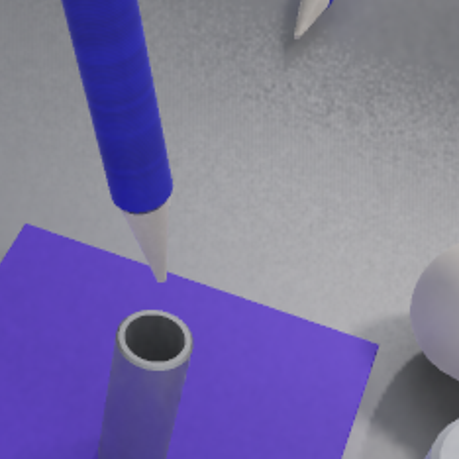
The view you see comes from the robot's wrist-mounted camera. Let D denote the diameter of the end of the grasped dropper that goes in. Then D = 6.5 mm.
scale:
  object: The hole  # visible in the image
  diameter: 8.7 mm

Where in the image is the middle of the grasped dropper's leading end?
[161, 278]
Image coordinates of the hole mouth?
[154, 337]
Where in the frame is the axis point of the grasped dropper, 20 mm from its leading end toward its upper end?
[137, 172]
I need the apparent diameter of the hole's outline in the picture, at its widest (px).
61
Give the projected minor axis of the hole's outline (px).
47
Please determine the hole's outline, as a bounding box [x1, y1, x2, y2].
[124, 314, 185, 362]
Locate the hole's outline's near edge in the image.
[150, 361]
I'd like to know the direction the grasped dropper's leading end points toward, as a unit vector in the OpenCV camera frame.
[0.27, 0.60, 0.75]
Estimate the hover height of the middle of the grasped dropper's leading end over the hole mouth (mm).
12.4
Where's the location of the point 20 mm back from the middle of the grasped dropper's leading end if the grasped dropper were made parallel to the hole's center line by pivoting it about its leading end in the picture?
[182, 169]
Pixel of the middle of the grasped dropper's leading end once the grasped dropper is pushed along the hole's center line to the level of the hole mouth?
[150, 336]
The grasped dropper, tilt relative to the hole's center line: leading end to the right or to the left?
Right
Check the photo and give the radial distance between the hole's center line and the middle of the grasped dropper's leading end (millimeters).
0.6
